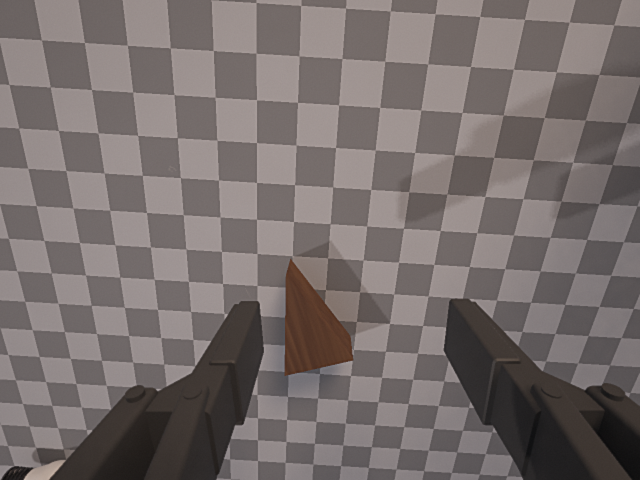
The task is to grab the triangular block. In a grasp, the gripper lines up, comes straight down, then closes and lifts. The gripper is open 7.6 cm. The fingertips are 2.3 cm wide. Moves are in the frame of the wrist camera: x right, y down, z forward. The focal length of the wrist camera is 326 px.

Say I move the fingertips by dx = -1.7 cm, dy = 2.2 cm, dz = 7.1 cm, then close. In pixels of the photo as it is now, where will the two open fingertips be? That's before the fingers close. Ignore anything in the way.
(255, 332) and (376, 331)

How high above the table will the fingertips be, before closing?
1.7 cm

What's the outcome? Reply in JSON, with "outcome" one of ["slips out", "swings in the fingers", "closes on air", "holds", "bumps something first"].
{"outcome": "holds"}

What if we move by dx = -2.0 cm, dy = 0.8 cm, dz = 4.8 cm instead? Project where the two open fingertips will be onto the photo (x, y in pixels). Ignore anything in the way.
(241, 318) and (376, 317)

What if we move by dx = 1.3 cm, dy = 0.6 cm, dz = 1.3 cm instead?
(296, 333) and (464, 331)

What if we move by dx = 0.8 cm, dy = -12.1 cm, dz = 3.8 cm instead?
(288, 81) and (432, 77)
